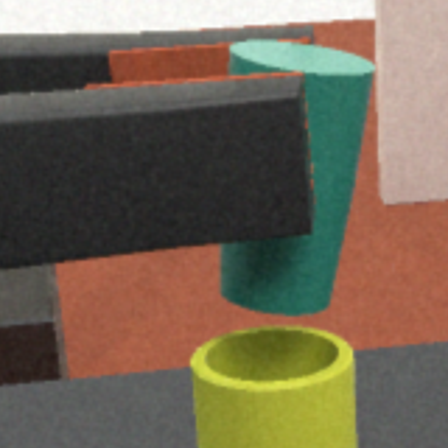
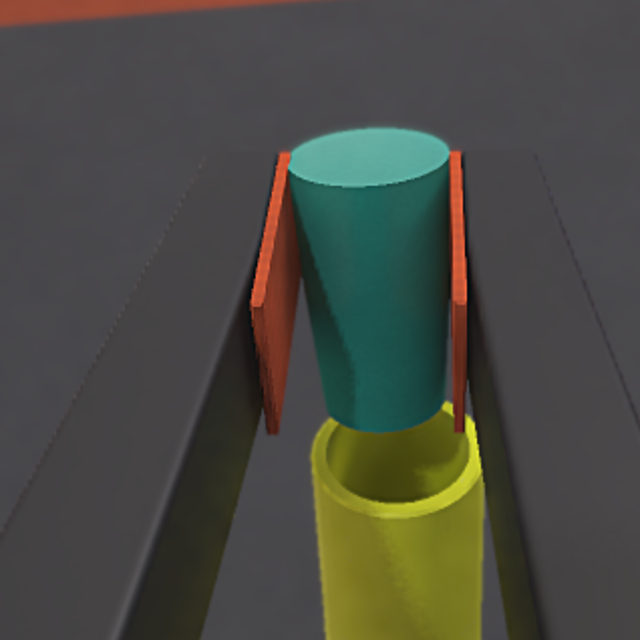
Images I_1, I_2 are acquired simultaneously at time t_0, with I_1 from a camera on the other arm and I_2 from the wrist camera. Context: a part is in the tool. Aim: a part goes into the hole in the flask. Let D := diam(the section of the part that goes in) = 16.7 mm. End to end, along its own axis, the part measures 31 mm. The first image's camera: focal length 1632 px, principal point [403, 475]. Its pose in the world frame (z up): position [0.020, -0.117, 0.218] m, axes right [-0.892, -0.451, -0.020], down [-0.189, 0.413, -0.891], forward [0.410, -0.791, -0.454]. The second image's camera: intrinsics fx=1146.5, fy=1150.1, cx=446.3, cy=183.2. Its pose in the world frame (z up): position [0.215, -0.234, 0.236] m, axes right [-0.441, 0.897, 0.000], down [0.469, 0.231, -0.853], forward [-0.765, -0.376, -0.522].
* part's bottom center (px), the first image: [275, 296]
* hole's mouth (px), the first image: [272, 354]
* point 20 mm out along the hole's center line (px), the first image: [262, 206]
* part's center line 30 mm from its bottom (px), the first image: [302, 62]
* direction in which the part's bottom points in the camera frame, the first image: [-0.14, 0.90, 0.41]
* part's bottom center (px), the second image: [385, 397]
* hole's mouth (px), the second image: [398, 448]
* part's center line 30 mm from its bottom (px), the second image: [368, 161]
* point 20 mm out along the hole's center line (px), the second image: [394, 318]
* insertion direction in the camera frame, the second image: [0.00, 0.85, 0.52]
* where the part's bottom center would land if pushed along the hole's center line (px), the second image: [387, 444]
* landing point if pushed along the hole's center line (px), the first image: [278, 350]

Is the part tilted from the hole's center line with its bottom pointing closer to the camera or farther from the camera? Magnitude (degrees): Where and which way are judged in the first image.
closer, 1°

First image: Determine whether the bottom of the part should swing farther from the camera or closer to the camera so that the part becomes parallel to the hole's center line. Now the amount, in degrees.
farther, 1°

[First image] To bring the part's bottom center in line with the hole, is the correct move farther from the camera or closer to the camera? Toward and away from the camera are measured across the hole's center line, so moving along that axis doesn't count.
closer

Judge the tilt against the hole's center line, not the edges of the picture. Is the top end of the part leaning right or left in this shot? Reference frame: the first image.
Right.

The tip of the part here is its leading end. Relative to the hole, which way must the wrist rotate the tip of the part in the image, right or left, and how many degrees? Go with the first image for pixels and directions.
Right, 10 degrees

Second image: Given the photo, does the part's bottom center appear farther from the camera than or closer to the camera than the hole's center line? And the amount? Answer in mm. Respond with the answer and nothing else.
farther, 1 mm
